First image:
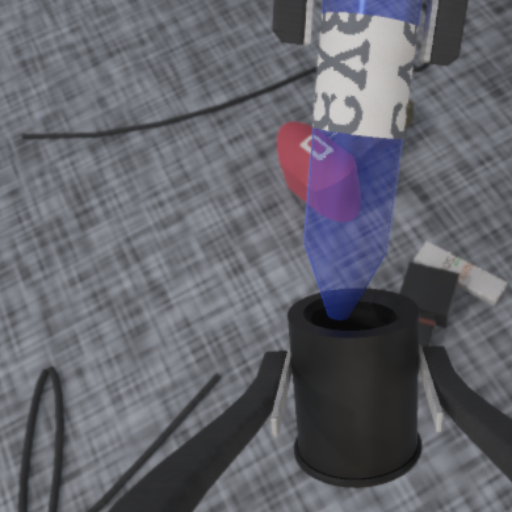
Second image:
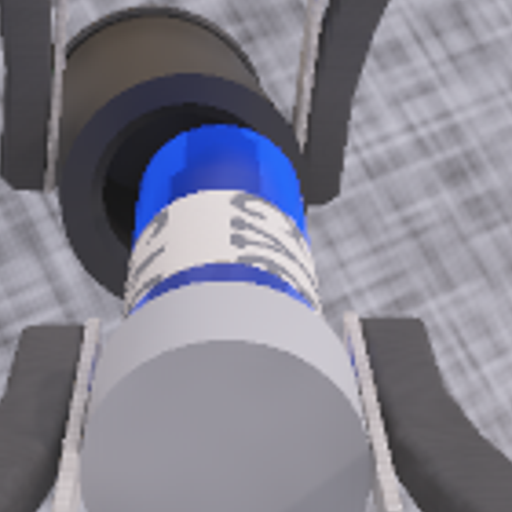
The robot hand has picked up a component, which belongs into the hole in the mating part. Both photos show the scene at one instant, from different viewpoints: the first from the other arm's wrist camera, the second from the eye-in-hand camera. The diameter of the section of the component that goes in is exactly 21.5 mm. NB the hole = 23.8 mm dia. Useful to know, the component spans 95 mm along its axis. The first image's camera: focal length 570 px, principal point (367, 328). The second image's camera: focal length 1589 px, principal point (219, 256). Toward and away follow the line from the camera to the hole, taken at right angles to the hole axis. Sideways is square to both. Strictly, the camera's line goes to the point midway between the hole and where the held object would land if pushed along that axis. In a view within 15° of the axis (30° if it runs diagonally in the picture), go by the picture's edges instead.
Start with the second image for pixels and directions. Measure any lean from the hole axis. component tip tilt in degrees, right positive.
7.9
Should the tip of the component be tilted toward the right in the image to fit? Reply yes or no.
no
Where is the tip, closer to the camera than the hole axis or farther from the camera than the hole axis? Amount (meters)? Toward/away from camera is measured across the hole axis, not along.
0.003 m closer
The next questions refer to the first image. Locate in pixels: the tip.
(338, 316)
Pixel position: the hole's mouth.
(353, 310)
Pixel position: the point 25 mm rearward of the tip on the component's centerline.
(348, 223)
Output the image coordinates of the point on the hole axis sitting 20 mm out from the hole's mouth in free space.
(351, 239)
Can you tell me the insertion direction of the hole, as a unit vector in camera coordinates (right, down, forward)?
[0.02, 0.91, 0.40]
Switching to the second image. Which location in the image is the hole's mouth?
(186, 196)
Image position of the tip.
(219, 160)
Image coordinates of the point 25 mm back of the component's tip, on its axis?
(220, 217)
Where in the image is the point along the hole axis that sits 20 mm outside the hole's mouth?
(205, 240)
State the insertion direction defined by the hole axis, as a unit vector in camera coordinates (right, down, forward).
[-0.15, -0.33, 0.93]
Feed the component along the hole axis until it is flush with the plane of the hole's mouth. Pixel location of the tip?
(218, 159)
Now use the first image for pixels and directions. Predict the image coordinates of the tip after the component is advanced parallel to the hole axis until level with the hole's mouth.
(338, 319)
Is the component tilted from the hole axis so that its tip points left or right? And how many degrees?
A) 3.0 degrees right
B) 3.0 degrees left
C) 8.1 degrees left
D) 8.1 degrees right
C
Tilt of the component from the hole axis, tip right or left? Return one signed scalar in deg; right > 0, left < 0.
-8.1
